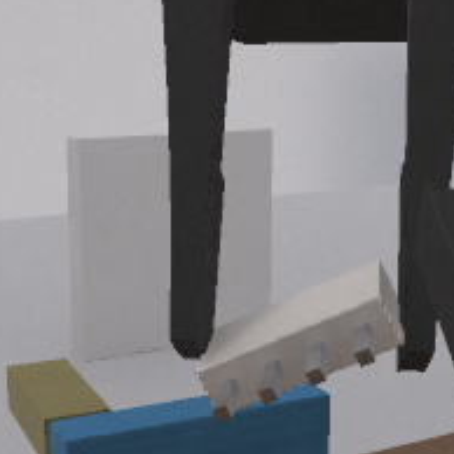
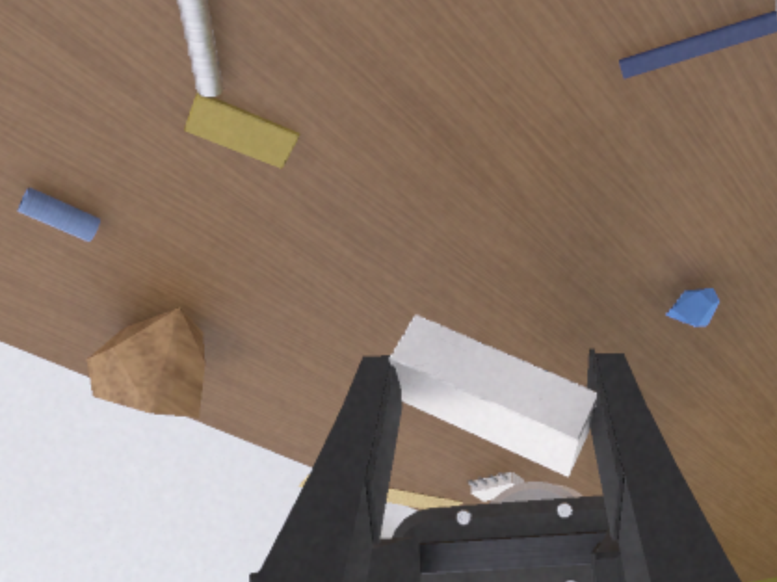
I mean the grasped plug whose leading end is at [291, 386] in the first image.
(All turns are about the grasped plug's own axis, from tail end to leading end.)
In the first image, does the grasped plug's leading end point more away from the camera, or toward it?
Toward

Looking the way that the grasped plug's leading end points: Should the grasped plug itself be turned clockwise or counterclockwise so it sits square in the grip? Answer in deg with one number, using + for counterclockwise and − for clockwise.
26

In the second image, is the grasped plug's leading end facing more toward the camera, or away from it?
Away
